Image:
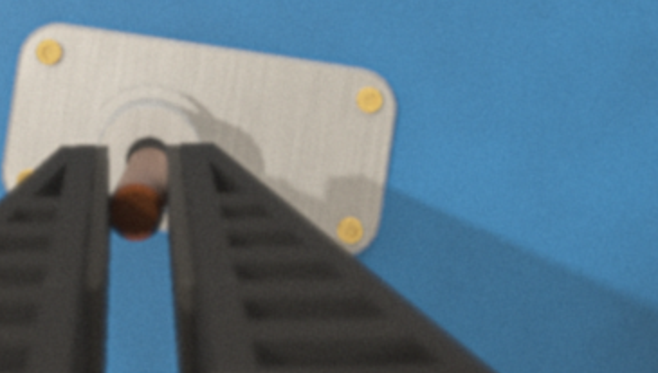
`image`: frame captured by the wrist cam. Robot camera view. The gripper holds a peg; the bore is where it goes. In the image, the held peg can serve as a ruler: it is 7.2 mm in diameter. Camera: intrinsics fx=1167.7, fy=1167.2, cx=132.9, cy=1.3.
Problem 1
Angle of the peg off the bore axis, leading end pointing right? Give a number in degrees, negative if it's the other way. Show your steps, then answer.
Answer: Leading end at (149, 170)
30 mm back along its center line: (139, 201)
If it were straight, that would be at (150, 201)
The difference has a component of 11.6 px left
At about 7.64 px/mm, that's 11.6 / 7.64 = 1.5 mm
Its back end leans asin(1.5 / 30) = 3° that way, so its leading end points right
So: 3
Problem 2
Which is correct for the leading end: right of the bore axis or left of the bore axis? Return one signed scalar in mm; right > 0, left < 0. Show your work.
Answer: Leading end at (149, 170), bore at (149, 160)
Gap along the axis ≈ 7.6 mm
Pushed straight in, it lands at (149, 164)
Its miss has a component of 0.0 px left
Scale that way ≈ 6.13 px/mm
Offset = 0.0 / 6.13 = 0.0 mm
So: 0.0
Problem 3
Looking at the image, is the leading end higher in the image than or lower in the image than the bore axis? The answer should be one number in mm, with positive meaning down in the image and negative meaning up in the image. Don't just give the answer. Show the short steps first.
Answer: Leading end at (149, 170), bore at (149, 160)
Gap along the axis ≈ 7.6 mm
Pushed straight in, it lands at (149, 164)
Its miss has a component of 4.1 px down in the image
Scale that way ≈ 6.14 px/mm
Offset = 4.1 / 6.14 = 0.7 mm
So: 0.7
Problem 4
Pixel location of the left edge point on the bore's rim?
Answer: (126, 160)
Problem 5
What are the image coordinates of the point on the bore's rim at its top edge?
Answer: (149, 137)
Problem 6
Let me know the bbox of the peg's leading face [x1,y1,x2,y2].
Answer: [132, 153, 167, 188]
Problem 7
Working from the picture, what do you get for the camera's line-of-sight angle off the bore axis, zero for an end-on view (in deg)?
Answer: 7
